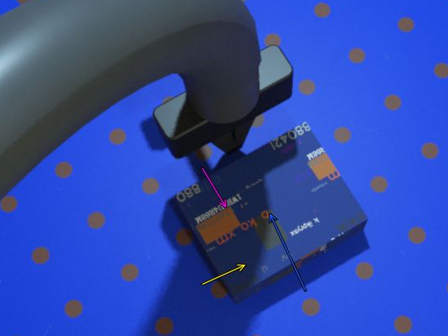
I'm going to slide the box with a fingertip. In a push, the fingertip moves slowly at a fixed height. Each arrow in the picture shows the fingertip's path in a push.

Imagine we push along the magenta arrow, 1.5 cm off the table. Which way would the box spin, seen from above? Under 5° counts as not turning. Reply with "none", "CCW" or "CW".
CCW
